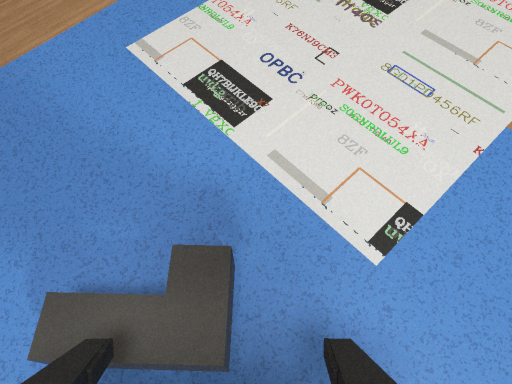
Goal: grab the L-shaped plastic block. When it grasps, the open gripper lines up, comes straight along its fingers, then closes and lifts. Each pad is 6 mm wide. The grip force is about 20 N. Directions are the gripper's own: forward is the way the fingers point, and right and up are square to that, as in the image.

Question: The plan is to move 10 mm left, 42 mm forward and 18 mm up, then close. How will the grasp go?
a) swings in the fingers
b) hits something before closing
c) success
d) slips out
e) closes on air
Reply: c

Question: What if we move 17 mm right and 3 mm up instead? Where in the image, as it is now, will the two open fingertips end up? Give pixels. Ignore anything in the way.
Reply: (166, 339) and (377, 338)

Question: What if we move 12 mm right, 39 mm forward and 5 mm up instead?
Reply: (176, 282) and (336, 281)

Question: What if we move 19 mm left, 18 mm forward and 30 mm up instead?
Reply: (74, 238) and (264, 237)

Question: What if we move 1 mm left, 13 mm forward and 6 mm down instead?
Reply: (126, 342) and (314, 342)

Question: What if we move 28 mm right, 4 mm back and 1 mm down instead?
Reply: (198, 357) and (414, 357)

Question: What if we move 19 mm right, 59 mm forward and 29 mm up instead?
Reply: (197, 214) and (344, 213)

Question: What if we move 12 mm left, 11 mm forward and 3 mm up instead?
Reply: (89, 319) and (282, 319)
